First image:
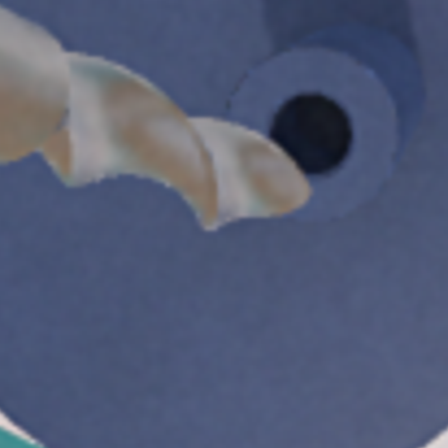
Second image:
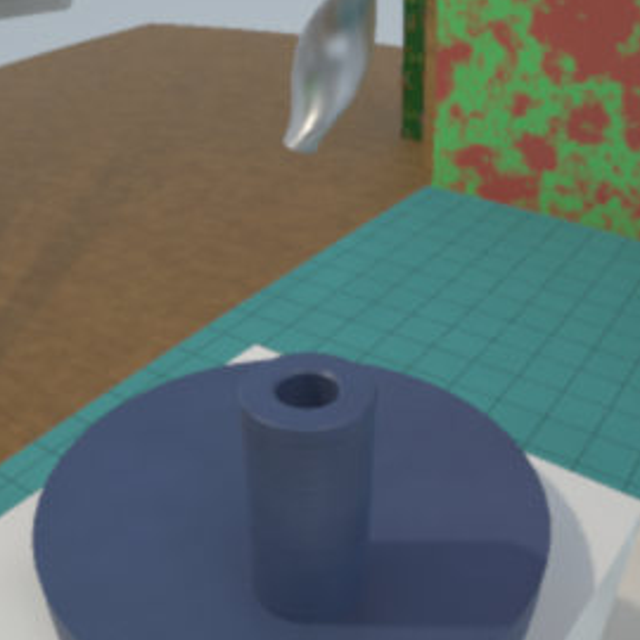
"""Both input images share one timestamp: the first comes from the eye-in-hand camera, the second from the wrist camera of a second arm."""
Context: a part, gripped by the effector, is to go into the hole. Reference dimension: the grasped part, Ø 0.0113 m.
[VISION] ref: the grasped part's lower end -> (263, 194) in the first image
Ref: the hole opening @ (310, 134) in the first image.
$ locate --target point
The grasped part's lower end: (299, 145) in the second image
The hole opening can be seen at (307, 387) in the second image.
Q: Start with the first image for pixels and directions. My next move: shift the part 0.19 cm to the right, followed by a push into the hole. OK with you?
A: Not yet. That move goes the wrong way. Swing the part's tail end 12° to the right and 18° toward the bottom of the picture, pivoting on its leading end. Move the part 0.19 cm to the left. Then slide it straight in.
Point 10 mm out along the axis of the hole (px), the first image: (298, 145)
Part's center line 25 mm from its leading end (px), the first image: (163, 154)
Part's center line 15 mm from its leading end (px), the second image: (333, 54)
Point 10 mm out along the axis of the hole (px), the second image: (306, 340)
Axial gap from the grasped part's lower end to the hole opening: 4.60 cm
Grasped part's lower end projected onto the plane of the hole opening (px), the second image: (305, 393)
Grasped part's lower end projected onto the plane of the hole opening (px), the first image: (323, 134)

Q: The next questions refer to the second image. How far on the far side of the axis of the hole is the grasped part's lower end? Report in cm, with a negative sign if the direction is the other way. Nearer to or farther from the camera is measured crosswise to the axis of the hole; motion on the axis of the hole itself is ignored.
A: -0.19

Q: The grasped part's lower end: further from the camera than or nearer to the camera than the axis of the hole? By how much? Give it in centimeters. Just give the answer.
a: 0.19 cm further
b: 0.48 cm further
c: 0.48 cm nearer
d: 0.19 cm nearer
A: d
